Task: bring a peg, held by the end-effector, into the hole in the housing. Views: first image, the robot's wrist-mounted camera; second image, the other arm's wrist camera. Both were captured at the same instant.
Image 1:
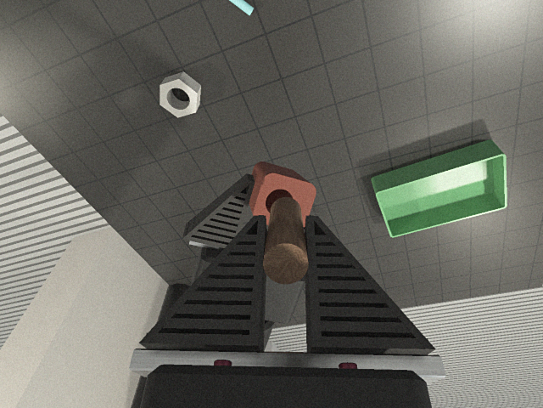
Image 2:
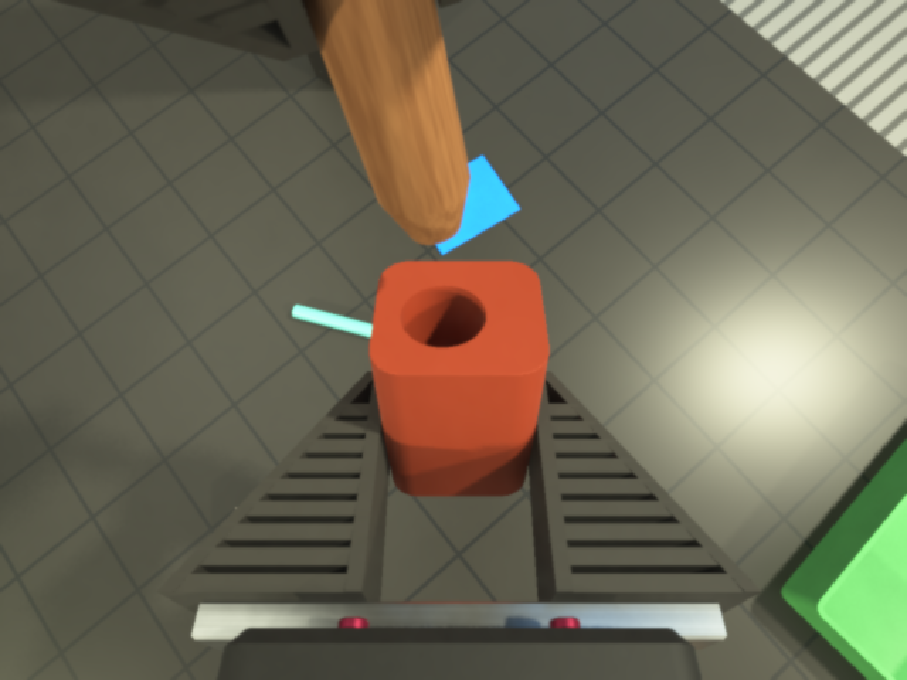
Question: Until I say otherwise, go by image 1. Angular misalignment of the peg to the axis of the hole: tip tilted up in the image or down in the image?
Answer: Up
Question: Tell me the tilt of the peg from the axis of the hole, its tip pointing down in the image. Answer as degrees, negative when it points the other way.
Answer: -2.3
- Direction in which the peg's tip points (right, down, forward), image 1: [0.03, -0.28, 0.96]
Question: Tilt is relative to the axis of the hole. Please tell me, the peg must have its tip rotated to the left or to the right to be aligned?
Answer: To the left.
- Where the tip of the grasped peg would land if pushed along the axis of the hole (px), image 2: (438, 303)
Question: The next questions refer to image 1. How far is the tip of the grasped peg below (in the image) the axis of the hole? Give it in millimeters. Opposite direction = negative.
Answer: -3.4
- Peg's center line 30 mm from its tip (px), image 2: (385, 54)
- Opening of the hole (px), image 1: (279, 203)
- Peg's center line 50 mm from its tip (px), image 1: (285, 247)
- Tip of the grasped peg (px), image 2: (435, 225)
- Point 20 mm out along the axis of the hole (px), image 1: (286, 213)
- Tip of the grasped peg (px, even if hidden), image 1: (285, 206)
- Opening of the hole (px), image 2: (443, 315)
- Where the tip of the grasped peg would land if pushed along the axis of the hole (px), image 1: (279, 197)
